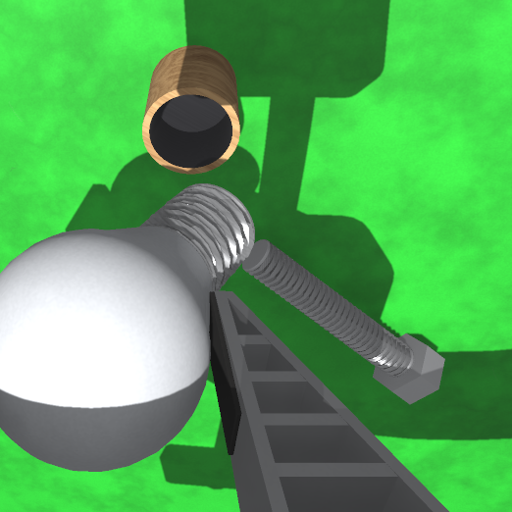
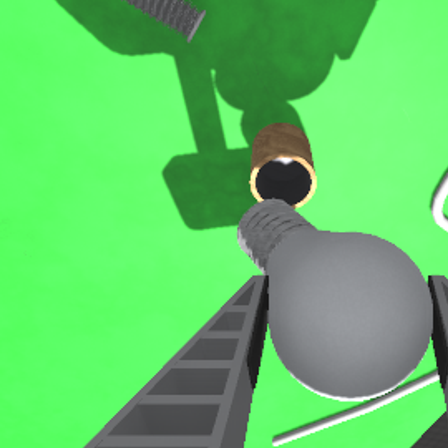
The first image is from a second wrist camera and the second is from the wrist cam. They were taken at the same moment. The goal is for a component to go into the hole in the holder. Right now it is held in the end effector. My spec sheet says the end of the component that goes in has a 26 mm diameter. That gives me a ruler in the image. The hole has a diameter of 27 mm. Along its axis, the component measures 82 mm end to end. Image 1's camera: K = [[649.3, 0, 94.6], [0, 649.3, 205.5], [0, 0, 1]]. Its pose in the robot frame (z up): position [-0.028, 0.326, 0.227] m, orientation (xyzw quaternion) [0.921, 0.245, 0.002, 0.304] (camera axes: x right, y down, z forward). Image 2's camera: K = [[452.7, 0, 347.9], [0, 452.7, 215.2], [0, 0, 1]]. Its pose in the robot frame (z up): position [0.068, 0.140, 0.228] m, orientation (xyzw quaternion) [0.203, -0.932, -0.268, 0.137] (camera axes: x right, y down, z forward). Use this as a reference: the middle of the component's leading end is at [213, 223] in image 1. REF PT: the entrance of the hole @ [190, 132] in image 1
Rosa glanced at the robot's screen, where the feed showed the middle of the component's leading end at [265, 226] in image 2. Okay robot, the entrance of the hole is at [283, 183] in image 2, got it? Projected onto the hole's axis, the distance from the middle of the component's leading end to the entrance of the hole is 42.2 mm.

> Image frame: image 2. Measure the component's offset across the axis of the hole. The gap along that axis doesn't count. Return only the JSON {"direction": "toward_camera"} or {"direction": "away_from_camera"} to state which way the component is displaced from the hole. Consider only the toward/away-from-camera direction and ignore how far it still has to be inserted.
{"direction": "toward_camera"}
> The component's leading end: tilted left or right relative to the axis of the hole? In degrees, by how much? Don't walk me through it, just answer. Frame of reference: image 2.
28° left
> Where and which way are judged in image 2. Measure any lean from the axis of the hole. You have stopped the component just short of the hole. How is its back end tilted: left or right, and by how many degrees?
Right, 28°
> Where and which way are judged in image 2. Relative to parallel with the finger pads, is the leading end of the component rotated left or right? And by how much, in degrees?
36° left
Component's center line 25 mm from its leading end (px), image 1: [167, 270]
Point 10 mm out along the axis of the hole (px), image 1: [189, 147]
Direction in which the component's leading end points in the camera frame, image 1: [0.59, -0.45, 0.67]
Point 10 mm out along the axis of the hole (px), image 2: [284, 193]
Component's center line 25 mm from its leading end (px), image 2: [298, 259]
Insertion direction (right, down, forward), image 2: [-0.15, -0.56, 0.82]
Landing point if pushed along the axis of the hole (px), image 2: [265, 174]
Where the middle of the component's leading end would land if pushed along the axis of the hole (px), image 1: [213, 148]
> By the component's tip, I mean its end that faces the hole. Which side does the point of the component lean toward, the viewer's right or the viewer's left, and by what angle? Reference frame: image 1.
The viewer's right, 28°
